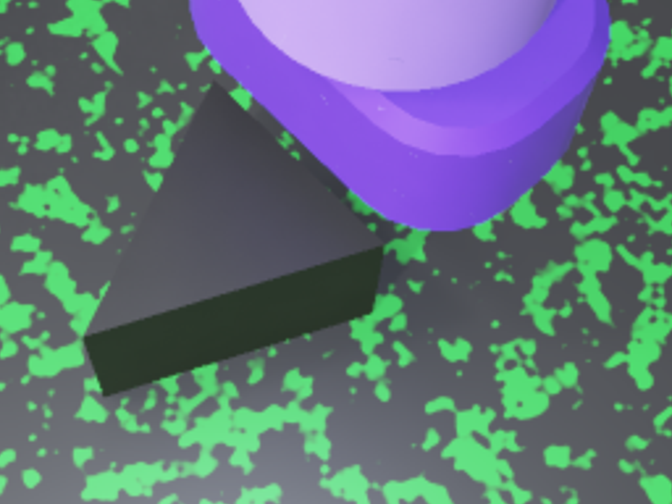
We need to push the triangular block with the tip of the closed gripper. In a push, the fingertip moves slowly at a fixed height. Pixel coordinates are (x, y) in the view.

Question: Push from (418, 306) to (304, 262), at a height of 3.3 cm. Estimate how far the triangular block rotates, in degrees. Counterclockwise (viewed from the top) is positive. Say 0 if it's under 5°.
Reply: 25
